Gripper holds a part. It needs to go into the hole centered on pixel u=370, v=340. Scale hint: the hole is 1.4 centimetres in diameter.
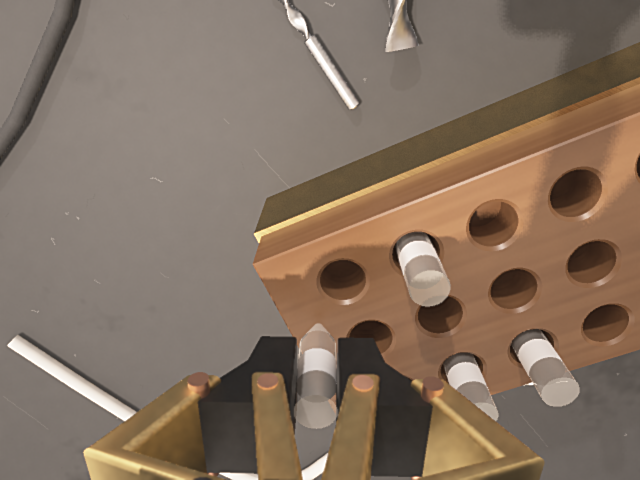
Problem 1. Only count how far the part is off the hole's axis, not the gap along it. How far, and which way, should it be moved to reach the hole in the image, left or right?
16.2 mm right
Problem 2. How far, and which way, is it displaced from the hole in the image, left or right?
16.2 mm left
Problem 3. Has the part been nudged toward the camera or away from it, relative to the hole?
Toward it
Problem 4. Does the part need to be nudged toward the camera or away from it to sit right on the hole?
Away from it
